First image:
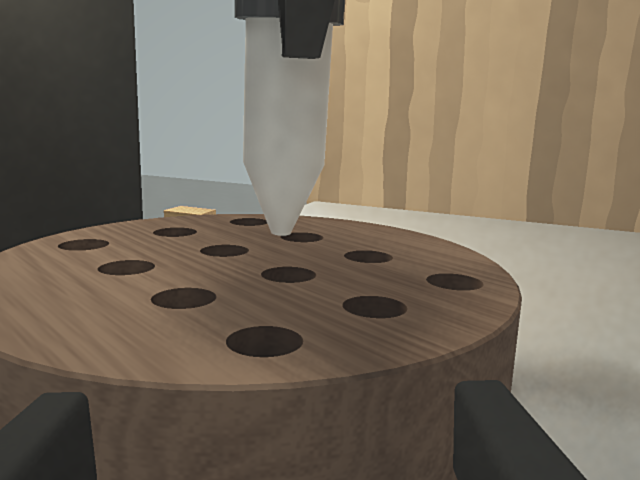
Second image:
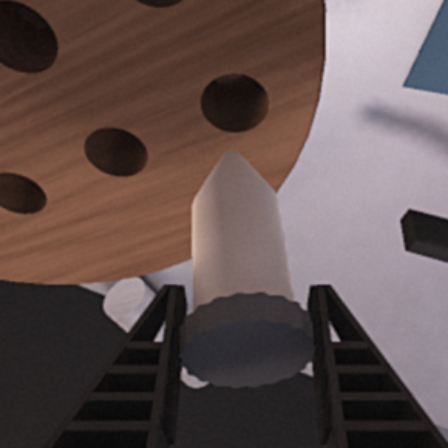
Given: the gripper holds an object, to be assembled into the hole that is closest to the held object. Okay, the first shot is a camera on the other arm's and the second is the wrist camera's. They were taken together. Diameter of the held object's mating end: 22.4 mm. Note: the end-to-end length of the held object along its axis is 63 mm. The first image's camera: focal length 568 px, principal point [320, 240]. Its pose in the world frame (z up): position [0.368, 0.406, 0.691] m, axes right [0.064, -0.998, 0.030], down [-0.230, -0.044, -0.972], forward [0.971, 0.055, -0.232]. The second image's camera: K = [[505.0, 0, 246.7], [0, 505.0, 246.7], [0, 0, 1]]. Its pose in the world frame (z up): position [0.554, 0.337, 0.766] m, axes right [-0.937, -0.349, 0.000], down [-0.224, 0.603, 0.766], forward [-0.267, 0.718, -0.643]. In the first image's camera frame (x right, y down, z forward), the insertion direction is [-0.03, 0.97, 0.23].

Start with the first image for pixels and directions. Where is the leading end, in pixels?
[280, 232]

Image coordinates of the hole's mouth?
[264, 340]

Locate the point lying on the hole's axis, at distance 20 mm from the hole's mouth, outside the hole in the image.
[265, 276]

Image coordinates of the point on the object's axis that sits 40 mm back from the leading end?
[286, 88]

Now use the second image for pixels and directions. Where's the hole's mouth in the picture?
[234, 104]

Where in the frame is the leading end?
[231, 158]

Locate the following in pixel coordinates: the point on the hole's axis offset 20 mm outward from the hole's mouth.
[233, 142]

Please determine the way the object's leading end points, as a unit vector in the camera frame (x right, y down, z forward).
[-0.07, -0.76, 0.65]

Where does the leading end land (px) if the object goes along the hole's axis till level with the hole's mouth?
[233, 92]

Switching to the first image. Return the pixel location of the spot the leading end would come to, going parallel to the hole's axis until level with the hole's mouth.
[279, 338]

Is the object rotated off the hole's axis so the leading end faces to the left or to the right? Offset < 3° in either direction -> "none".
none

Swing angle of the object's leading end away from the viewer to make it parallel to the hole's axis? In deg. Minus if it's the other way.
-4

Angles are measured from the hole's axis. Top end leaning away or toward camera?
toward

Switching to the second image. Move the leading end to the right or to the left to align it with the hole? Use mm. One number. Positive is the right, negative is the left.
0.5
